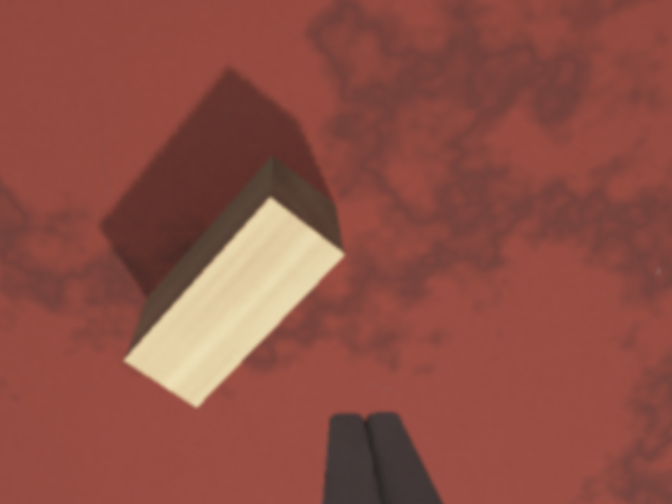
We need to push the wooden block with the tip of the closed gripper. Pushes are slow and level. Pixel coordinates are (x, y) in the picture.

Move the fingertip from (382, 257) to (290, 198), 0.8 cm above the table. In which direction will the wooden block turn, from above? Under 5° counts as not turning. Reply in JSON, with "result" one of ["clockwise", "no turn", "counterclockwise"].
{"result": "counterclockwise"}
